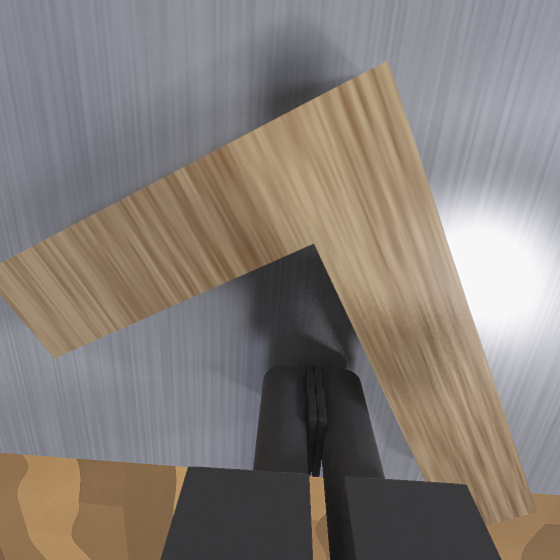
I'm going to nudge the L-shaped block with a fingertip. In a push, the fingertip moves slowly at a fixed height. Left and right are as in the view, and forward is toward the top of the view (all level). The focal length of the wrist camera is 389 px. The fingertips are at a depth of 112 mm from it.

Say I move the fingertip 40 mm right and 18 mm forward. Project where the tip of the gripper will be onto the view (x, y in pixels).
(460, 339)

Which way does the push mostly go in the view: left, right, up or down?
right

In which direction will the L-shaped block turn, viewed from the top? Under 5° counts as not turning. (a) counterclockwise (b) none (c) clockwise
a

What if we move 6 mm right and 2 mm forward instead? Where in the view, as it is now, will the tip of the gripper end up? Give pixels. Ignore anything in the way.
(332, 385)
